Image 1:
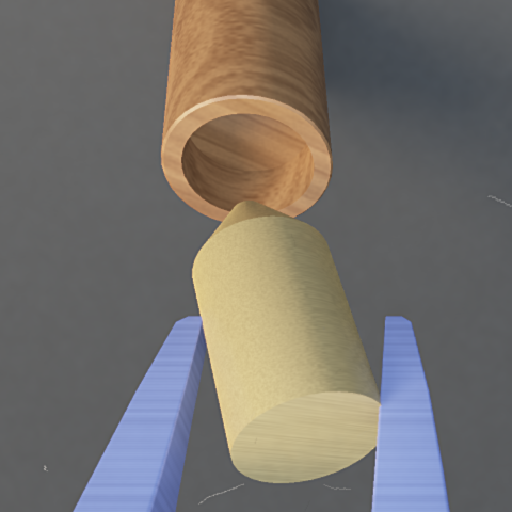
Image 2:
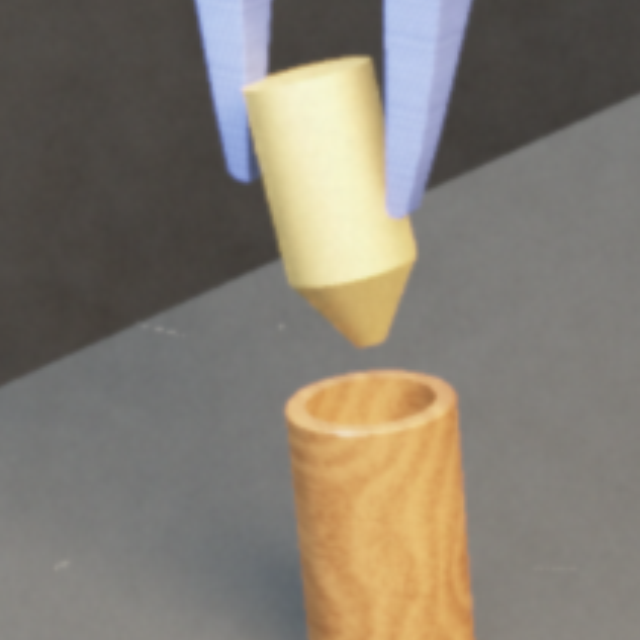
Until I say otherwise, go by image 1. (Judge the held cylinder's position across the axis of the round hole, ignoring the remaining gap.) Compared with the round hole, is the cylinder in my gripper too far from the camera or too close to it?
It's too far from the camera.

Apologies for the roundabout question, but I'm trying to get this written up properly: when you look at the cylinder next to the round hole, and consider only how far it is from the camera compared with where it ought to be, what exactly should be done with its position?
Move it closer to the camera

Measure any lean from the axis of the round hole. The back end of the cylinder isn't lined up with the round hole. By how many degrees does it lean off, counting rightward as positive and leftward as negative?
+11°
